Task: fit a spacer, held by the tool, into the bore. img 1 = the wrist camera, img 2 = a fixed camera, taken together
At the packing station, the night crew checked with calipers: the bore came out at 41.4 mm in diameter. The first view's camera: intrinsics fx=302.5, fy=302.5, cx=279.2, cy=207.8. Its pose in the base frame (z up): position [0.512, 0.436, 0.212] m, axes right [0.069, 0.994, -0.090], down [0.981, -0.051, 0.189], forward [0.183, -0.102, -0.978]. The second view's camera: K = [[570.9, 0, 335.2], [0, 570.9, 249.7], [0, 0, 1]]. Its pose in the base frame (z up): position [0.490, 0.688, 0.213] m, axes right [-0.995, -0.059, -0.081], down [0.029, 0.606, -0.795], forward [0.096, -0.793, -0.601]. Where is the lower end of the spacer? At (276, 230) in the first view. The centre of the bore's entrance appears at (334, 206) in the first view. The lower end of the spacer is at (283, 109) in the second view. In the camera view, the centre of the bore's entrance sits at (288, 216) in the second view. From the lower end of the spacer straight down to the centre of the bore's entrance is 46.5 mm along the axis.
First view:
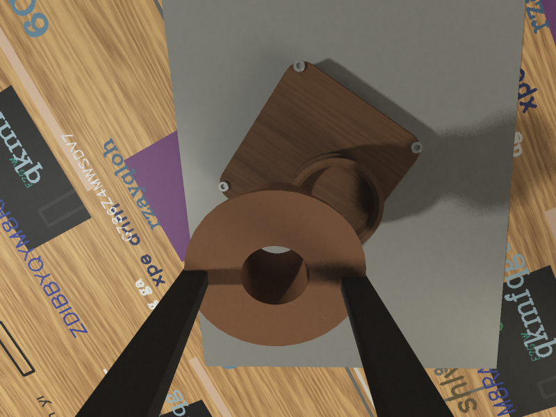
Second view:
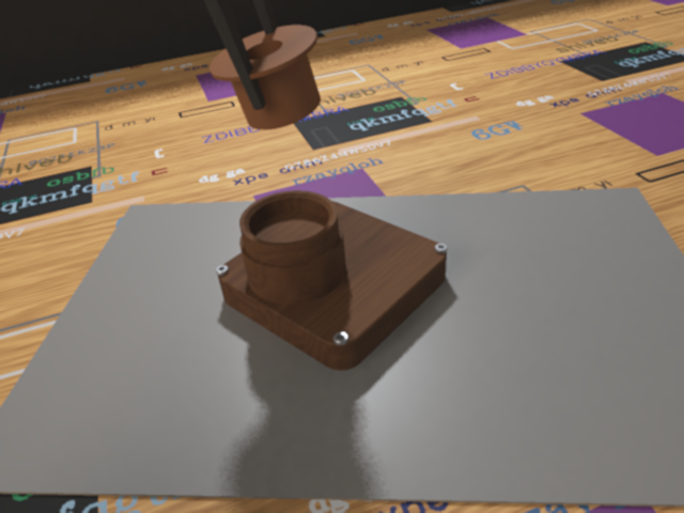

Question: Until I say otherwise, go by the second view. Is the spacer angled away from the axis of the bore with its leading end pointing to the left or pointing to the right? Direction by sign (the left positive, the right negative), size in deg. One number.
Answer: -11

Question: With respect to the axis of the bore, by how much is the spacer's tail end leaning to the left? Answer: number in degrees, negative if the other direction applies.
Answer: 11

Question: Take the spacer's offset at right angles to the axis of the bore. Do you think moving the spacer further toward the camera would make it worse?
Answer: No

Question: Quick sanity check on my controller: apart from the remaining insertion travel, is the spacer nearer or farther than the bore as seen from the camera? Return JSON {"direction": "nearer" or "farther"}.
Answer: {"direction": "farther"}
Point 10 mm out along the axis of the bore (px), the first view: (336, 210)
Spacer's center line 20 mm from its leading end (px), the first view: (275, 257)
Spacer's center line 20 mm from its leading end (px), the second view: (270, 71)
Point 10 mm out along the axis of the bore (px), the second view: (285, 199)
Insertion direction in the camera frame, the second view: [0.08, 0.80, 0.60]
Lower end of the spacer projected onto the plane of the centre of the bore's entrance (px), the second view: (295, 189)
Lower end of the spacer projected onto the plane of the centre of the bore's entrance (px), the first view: (285, 207)
